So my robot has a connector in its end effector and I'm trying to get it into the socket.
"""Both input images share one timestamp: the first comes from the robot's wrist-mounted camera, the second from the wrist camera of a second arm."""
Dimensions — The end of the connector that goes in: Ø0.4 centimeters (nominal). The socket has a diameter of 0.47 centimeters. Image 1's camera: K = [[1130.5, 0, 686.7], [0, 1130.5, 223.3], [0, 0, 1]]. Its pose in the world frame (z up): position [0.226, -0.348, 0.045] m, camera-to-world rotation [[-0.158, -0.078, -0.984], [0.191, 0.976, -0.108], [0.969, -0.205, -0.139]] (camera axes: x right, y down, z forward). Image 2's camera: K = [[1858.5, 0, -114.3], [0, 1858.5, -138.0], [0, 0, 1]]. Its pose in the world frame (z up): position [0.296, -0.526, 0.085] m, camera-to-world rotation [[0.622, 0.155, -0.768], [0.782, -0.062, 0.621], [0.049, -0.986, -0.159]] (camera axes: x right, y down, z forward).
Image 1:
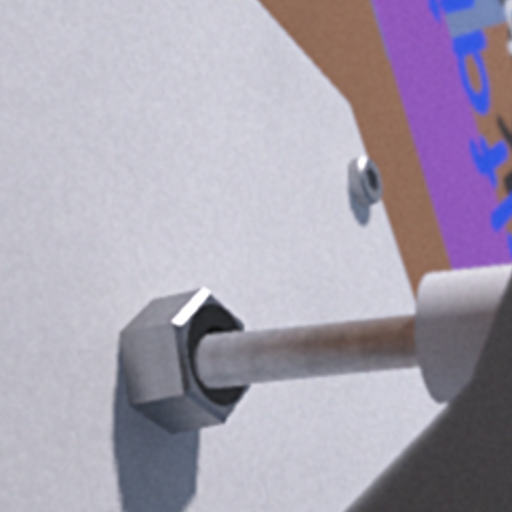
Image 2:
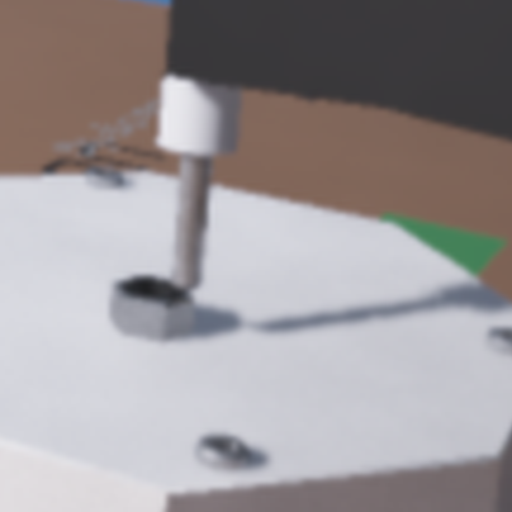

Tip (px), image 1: (203, 362)
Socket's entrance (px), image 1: (218, 354)
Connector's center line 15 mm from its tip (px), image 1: (397, 342)
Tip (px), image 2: (186, 287)
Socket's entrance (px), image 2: (153, 288)
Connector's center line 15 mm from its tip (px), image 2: (196, 170)
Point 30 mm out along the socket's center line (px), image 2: (170, 61)
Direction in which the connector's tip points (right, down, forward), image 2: [-0.08, 1.00, 0.05]
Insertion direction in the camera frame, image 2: [-0.05, 0.99, 0.16]
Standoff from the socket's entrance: 2 mm
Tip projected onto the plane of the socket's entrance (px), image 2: (185, 300)
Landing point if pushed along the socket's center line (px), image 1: (183, 366)
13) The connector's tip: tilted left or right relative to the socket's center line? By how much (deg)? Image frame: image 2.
0°
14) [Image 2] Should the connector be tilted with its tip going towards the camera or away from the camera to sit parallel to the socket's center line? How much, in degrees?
Away, 7°
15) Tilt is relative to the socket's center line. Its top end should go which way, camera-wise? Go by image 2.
Toward the camera.
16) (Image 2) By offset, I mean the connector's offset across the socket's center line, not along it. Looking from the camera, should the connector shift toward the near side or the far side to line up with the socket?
Far side
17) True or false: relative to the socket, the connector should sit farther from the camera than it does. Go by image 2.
True
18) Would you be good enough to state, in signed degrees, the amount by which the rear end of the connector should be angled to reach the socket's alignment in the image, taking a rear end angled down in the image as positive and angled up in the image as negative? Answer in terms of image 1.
-6°
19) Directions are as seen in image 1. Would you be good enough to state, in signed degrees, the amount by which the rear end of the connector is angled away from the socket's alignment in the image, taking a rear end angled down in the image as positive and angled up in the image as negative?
+6°
